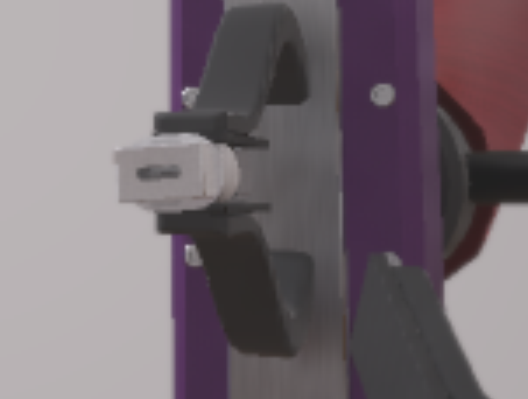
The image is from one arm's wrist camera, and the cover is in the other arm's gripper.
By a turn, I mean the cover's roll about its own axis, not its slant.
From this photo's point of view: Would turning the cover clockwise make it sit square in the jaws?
Yes
